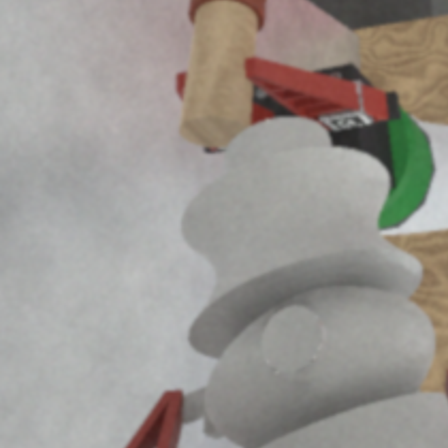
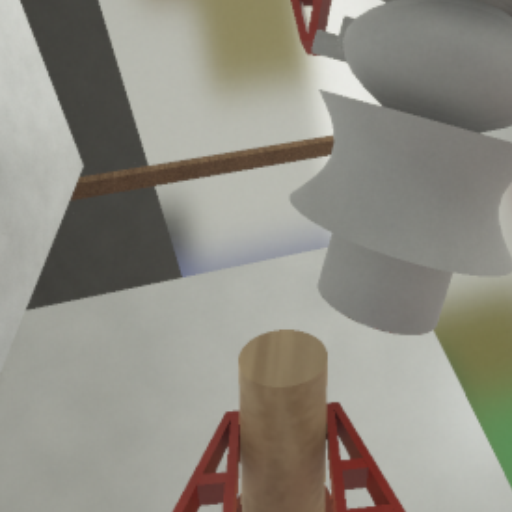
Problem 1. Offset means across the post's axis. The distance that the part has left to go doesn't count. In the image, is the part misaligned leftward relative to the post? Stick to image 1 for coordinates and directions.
No
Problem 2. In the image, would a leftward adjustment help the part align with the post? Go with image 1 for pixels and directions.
Yes
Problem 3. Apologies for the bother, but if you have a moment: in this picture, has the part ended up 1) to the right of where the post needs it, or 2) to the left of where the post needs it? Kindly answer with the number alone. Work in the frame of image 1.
1
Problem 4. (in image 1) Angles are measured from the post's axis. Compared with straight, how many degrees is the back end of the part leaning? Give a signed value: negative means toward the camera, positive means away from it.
-11°
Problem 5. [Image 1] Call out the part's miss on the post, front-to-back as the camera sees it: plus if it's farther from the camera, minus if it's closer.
-12.5 mm
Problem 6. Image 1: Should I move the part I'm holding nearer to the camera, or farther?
I should move it farther.
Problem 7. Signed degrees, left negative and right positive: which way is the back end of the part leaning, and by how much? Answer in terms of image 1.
+11°
